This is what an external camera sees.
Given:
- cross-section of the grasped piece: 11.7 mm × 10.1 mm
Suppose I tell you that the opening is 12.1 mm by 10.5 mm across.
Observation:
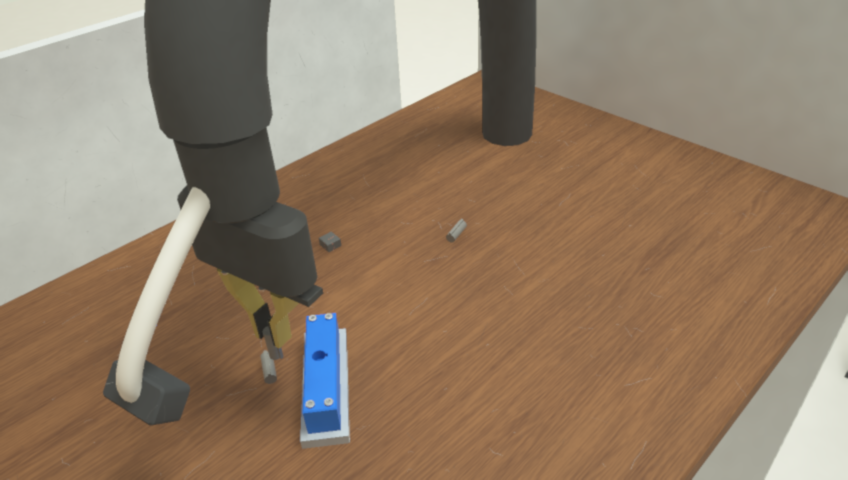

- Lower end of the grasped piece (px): (275, 354)
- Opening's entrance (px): (318, 355)
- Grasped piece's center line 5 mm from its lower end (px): (274, 350)
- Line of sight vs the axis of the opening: 43 degrees
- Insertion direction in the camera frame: [0.04, 0.78, 0.62]
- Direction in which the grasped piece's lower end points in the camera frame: [0.04, 0.78, 0.62]
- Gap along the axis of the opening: 6 mm
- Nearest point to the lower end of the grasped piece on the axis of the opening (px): (317, 349)
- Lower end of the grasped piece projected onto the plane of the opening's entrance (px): (277, 360)
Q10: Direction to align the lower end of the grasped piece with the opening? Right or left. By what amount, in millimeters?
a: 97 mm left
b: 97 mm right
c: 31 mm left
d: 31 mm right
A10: d
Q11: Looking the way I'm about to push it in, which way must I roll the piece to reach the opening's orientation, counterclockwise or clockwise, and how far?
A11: Counterclockwise, 38°.
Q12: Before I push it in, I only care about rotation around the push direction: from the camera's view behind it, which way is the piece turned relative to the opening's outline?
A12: Clockwise
